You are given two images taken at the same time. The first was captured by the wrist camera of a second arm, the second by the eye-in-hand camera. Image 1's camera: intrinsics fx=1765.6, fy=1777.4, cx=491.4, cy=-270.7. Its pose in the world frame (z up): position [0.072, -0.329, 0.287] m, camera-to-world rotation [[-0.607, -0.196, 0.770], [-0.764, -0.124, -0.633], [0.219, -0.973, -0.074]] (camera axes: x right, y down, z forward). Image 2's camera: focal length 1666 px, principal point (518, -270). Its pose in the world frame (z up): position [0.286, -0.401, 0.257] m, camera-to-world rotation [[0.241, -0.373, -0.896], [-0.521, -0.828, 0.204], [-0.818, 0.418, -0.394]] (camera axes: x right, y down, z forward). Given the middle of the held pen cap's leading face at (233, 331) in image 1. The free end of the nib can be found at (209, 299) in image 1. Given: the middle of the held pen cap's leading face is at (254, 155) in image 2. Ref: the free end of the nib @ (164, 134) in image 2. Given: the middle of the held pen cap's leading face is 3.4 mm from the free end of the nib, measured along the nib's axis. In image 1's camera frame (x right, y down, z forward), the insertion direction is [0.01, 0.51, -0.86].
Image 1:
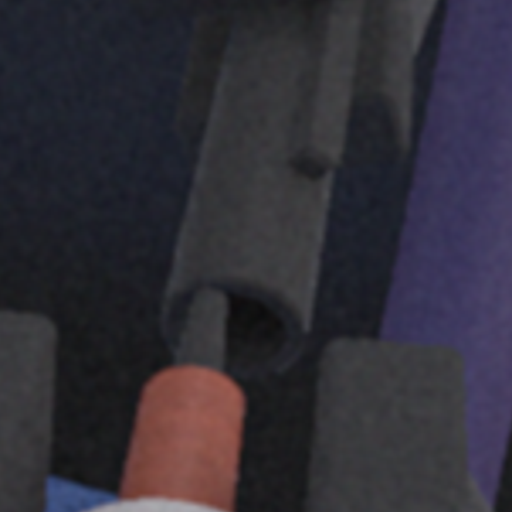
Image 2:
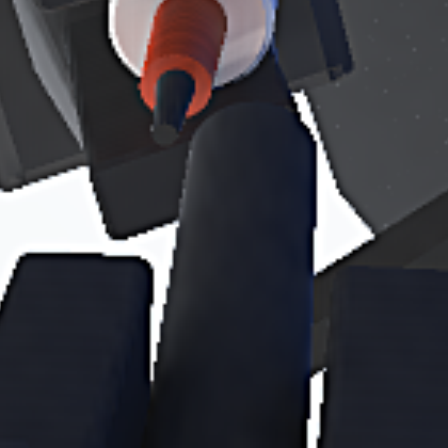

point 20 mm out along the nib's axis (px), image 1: (247, 72)
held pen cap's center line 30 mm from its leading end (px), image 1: (294, 25)
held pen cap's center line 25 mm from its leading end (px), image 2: (230, 395)
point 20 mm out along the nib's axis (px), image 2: (126, 300)
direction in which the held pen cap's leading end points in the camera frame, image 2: [-0.09, -0.32, 0.94]
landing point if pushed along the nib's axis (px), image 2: (257, 130)
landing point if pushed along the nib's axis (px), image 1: (226, 376)

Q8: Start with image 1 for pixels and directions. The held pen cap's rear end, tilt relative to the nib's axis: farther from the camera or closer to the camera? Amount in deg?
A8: farther, 0.1 degrees

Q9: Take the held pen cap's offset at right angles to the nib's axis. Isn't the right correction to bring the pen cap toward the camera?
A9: Yes

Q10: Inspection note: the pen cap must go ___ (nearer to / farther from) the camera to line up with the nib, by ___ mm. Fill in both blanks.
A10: Nearer to, 7 mm

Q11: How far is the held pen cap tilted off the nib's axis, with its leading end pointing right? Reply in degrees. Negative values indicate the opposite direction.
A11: -2.3

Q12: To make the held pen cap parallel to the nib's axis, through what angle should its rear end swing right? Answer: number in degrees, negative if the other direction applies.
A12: -2.3

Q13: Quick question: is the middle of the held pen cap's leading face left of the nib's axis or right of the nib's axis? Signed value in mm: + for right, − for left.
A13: 2

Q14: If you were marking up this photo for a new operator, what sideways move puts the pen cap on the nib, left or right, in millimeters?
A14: Left, 2 mm

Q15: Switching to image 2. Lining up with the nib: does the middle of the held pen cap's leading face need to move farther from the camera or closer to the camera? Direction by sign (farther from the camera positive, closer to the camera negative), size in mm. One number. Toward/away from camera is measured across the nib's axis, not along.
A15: 1
